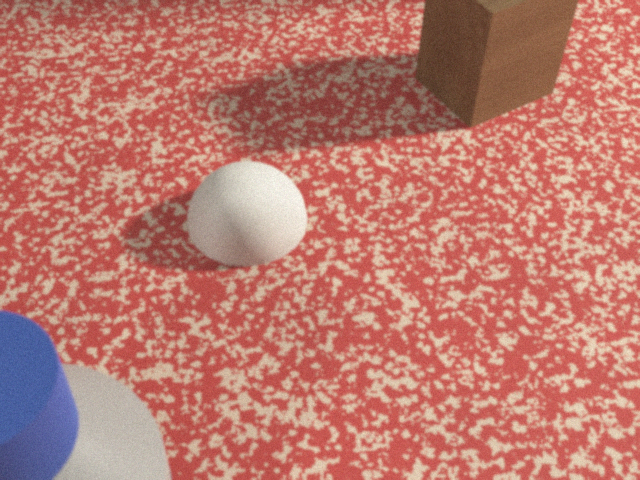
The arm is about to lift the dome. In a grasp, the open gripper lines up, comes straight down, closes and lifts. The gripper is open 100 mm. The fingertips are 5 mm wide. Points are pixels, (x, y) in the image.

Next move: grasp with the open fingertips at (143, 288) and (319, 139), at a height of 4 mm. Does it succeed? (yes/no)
yes
